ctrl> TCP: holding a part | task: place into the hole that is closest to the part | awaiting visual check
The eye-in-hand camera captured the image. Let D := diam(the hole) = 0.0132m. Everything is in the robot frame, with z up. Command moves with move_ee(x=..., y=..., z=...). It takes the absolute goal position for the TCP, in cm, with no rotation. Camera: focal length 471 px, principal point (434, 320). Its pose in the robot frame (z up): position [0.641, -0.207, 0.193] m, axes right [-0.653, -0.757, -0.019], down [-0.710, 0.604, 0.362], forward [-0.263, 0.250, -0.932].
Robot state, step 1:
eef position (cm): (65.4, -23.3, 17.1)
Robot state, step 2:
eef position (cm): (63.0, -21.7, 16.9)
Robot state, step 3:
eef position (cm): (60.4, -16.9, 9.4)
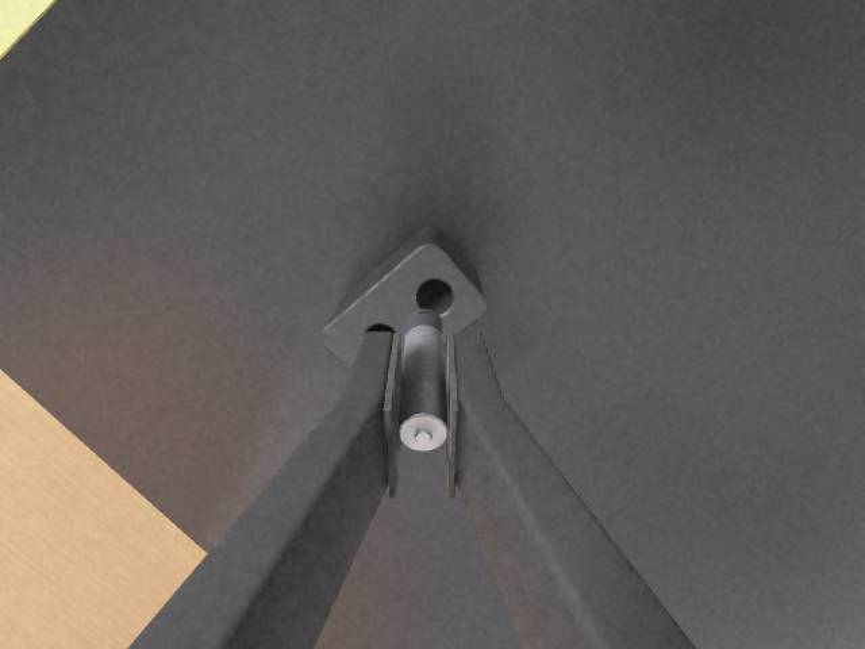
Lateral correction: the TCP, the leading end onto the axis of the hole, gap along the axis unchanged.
move_ee(x=60.0, y=-16.9, z=9.4)
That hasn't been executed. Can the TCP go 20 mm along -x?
move_ee(x=58.4, y=-16.9, z=9.4)
